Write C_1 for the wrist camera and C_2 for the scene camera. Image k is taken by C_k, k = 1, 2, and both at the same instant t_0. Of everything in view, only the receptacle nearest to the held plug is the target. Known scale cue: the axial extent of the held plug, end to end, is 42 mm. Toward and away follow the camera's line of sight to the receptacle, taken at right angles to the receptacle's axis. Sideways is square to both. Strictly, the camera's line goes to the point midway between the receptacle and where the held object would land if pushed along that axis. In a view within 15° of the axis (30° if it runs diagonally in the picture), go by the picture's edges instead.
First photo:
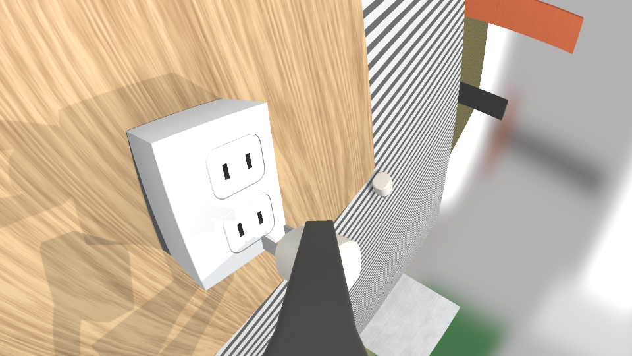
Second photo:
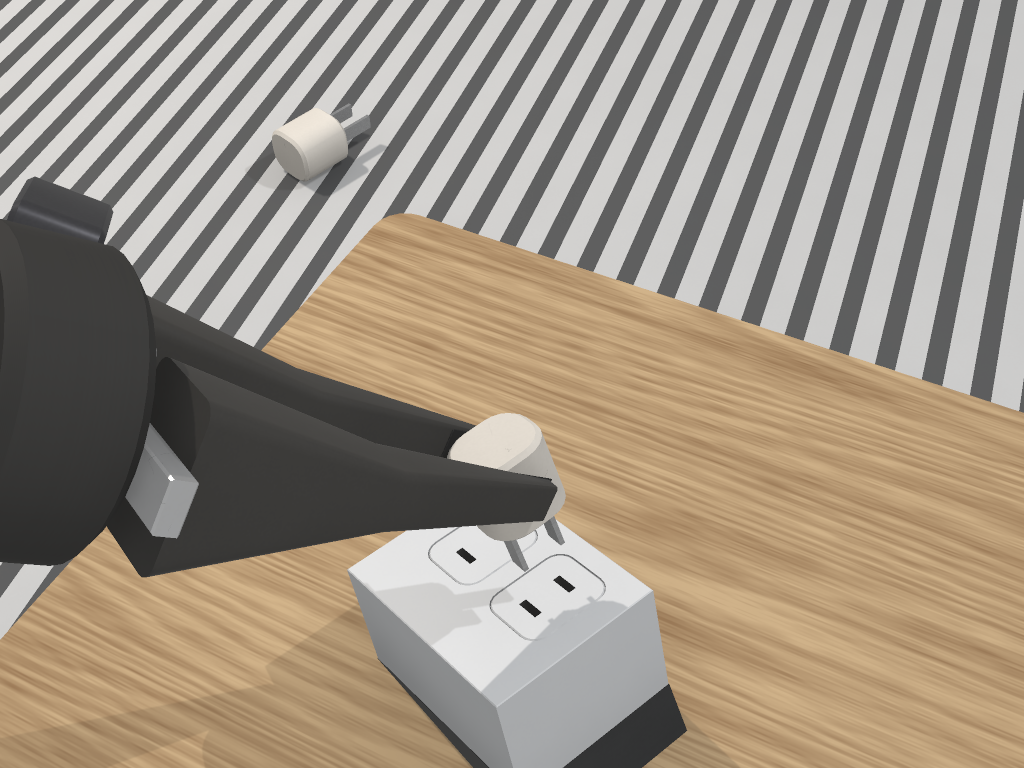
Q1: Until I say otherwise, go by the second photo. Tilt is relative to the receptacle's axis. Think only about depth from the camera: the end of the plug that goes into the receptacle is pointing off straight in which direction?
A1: Toward the camera
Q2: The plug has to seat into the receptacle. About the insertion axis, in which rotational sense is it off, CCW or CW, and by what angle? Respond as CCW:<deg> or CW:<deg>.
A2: CW:4
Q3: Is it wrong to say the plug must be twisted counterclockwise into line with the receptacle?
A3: No
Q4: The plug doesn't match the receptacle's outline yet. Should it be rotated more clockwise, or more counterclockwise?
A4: It should be rotated more counterclockwise.
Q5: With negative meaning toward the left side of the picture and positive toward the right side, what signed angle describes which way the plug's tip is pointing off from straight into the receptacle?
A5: +8°
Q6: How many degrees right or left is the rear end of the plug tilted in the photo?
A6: 8° left.
